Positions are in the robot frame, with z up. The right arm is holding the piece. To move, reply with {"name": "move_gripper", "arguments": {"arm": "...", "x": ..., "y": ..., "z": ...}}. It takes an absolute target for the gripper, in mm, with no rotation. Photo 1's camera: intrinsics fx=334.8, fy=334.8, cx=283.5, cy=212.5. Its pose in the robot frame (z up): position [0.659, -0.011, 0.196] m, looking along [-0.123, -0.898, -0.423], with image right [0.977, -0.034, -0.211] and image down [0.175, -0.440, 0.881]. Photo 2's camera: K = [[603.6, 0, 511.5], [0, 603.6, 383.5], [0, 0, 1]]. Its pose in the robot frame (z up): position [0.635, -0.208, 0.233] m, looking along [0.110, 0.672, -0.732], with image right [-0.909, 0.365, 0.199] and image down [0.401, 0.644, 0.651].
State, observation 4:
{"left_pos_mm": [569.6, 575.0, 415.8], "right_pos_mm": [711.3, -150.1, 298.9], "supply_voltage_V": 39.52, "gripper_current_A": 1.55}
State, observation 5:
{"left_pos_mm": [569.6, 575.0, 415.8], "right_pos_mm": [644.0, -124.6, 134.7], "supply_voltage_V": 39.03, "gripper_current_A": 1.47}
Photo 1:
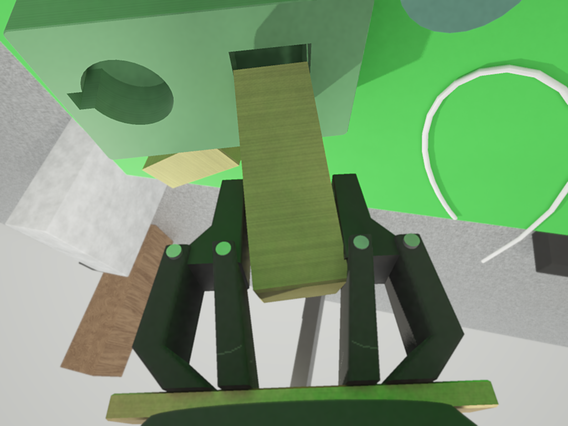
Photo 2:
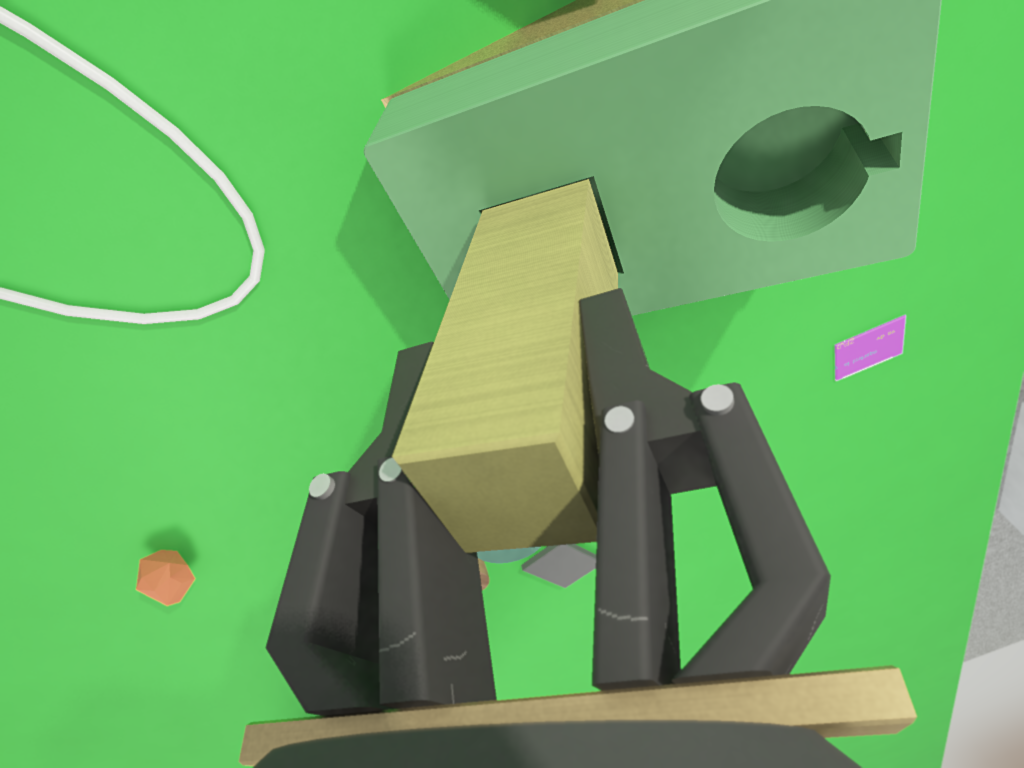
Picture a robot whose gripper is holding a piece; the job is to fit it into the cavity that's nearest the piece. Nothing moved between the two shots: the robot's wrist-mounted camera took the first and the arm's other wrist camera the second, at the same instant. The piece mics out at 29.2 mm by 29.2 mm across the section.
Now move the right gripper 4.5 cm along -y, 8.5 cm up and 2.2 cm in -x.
{"name": "move_gripper", "arguments": {"arm": "right", "x": 622.0, "y": -169.6, "z": 219.7}}
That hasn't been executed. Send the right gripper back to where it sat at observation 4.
{"name": "move_gripper", "arguments": {"arm": "right", "x": 711.3, "y": -150.1, "z": 298.9}}
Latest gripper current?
1.47 A
